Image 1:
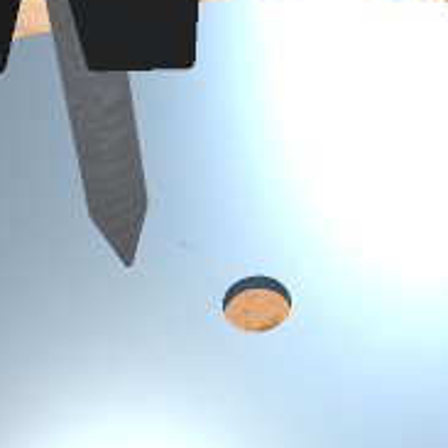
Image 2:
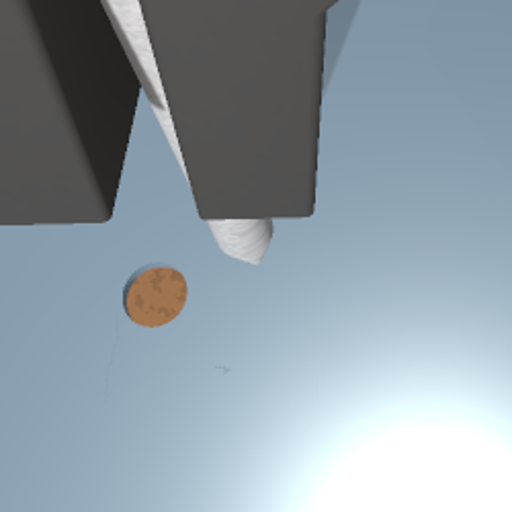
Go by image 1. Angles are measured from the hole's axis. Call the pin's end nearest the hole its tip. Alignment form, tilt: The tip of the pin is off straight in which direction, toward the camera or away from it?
The tip is off straight by 5° away from the camera.
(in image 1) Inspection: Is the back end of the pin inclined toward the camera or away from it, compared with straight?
The back end is inclined 5° toward the camera.
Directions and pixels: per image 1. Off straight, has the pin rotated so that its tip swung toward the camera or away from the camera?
Away from the camera
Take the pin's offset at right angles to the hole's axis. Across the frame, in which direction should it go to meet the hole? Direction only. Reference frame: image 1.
right
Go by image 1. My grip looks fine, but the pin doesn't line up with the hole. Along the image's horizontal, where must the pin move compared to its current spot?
To the right of it.
